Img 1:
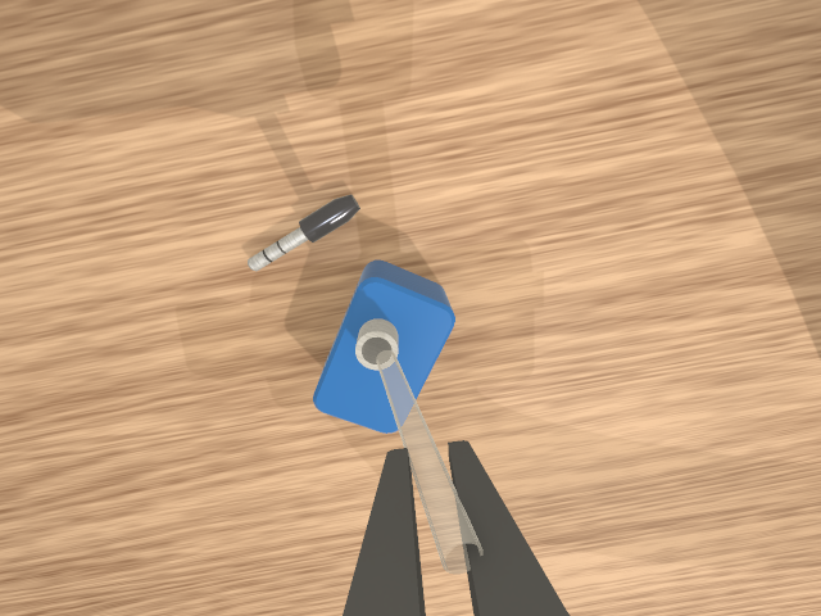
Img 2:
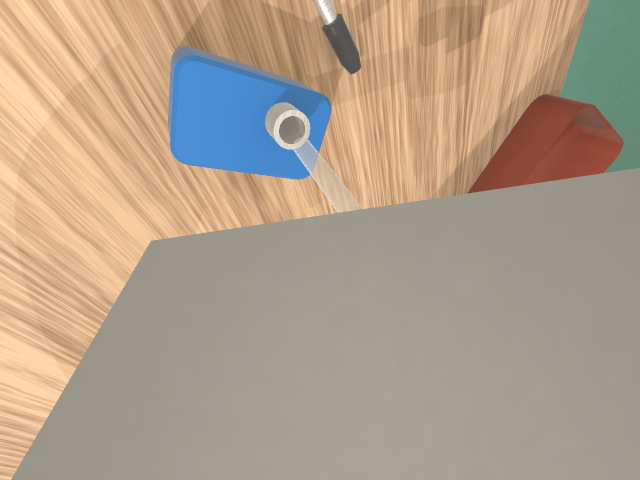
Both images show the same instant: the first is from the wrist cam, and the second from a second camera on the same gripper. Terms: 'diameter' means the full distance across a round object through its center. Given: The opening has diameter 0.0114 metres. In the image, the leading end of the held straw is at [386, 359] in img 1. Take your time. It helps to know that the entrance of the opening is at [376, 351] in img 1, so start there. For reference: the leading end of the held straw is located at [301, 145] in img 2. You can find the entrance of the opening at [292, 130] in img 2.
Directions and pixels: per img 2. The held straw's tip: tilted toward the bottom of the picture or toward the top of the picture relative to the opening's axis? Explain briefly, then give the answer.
Tip at [301, 145]
30 mm back along its center line: [334, 190]
If it were straight, that would be at [333, 176]
The difference has a component of 15.0 px toward the bottom of the picture
At about 2.66 px/mm, that's 15.0 / 2.66 = 5.6 mm
Its back end leans asin(5.6 / 30) = 11° that way, so its tip points toward the top of the picture
=> Up
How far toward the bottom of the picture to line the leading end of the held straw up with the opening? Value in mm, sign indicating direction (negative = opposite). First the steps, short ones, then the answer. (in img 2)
Tip at [301, 145], opening at [292, 130]
Gap along the axis ≈ 7.8 mm
Pushed straight in, it lands at [294, 139]
Its miss has a component of 8.8 px toward the bottom of the picture
Scale that way ≈ 2.4 px/mm
Offset = 8.8 / 2.4 = 3.7 mm
=> -3.7
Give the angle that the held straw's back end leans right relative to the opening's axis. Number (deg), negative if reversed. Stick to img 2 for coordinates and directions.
2
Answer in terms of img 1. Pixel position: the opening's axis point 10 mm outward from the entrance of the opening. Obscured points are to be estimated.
[375, 363]
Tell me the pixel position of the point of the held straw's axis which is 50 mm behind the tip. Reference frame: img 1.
[422, 452]
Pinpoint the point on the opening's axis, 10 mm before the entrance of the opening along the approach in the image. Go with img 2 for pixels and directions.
[300, 138]
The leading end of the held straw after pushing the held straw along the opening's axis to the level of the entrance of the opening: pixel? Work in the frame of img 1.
[386, 349]
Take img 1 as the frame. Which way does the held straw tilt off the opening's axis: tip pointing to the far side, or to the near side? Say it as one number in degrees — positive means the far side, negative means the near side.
2
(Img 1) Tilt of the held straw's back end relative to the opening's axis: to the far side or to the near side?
Near side
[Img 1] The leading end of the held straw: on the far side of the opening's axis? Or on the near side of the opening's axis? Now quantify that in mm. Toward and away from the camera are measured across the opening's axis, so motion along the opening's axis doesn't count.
Near side, 0.8 mm
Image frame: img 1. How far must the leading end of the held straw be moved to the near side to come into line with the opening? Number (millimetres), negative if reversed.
-0.8
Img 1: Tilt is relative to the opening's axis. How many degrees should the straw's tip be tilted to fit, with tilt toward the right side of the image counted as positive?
11°
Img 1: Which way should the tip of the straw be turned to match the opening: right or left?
Right
